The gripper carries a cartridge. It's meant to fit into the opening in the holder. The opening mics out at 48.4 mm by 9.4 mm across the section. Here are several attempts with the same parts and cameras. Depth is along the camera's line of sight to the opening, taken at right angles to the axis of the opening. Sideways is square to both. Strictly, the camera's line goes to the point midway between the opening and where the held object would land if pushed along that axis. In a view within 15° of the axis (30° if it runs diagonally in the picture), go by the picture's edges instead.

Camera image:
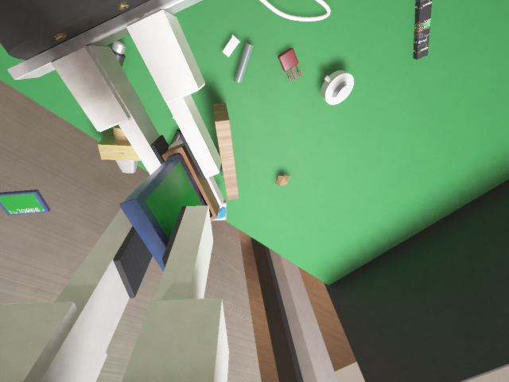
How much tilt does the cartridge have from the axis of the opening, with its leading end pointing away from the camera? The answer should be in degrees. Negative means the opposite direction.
0
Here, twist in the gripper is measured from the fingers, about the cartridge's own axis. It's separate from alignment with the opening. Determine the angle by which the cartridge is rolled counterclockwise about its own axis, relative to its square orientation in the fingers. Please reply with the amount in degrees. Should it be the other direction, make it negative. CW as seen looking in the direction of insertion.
20

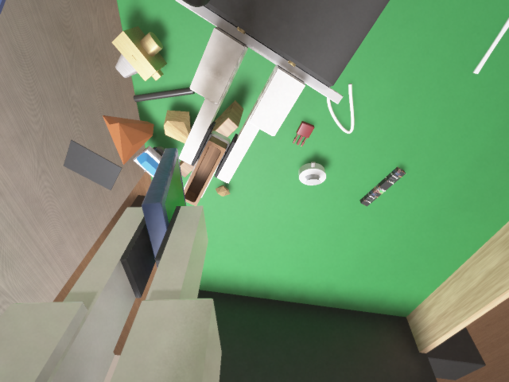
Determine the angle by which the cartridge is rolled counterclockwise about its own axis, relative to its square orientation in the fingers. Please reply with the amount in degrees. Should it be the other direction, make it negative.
0

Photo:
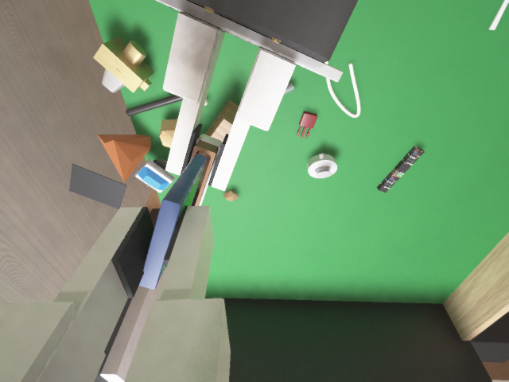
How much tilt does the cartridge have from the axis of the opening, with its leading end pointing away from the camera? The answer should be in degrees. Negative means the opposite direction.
0
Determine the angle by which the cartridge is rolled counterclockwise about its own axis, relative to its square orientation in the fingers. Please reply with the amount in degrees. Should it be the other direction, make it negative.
-22

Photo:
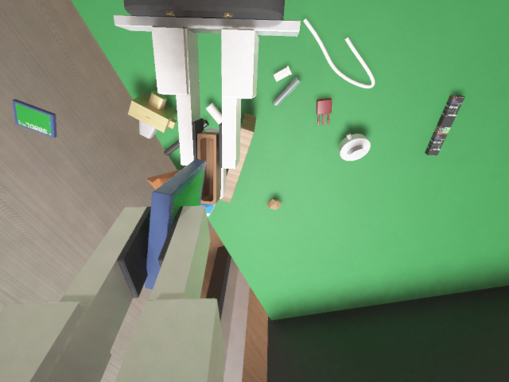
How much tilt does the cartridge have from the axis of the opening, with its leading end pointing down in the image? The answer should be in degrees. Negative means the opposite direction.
0
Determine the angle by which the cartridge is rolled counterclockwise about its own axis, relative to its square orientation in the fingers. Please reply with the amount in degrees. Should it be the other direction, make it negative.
-12

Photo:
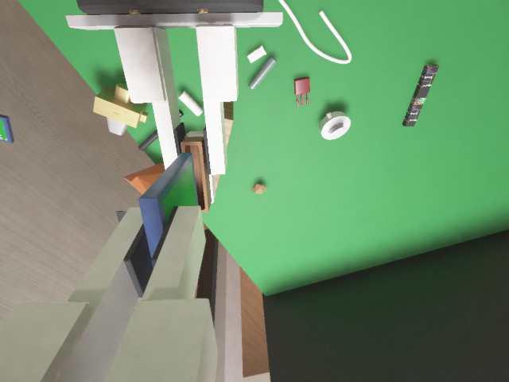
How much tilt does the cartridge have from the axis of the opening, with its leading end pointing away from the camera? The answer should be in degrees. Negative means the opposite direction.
0
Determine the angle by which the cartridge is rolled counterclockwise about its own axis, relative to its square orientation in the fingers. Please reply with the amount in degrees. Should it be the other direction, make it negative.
0

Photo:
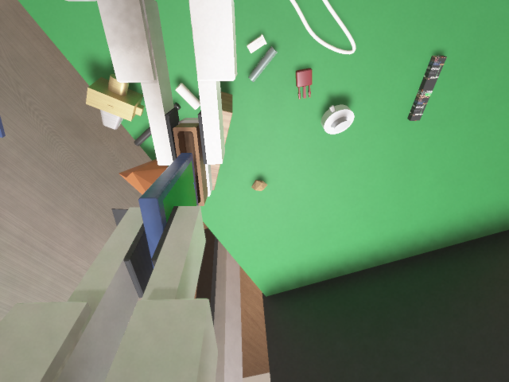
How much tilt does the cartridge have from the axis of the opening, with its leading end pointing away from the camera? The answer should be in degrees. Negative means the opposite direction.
0
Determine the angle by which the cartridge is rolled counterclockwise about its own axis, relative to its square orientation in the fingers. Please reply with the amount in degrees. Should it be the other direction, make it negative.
0

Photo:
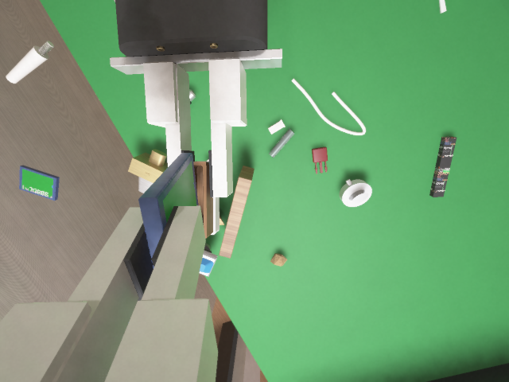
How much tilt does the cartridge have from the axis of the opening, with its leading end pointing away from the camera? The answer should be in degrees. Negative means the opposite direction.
3
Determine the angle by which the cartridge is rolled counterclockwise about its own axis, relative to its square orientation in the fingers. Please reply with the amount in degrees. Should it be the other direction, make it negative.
0

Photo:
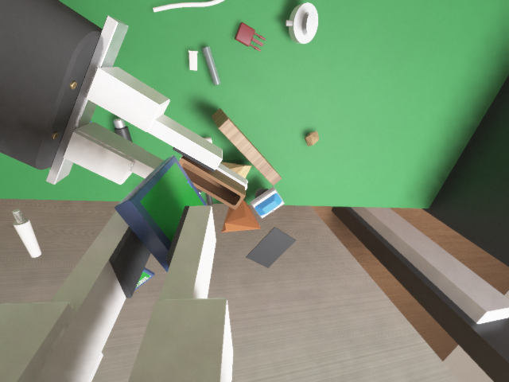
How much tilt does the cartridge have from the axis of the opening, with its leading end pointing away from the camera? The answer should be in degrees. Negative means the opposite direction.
1
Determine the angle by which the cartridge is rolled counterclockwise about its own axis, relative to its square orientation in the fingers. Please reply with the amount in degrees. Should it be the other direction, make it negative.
26
